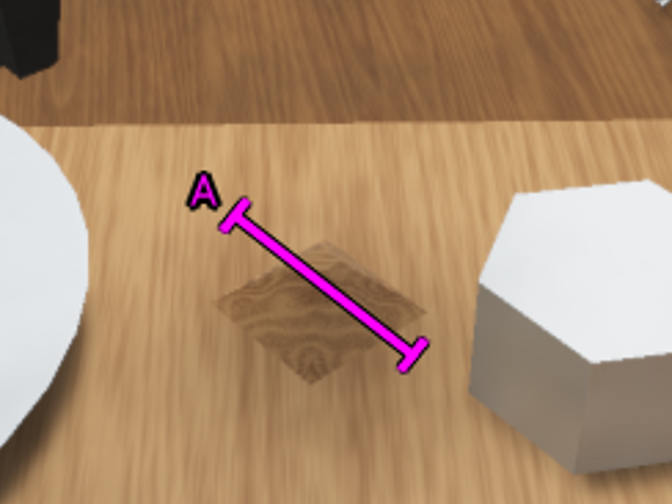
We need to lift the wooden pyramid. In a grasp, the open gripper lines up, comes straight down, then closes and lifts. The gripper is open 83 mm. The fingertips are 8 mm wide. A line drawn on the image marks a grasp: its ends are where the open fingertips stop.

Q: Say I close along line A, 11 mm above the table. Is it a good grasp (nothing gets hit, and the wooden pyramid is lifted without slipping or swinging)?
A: No.
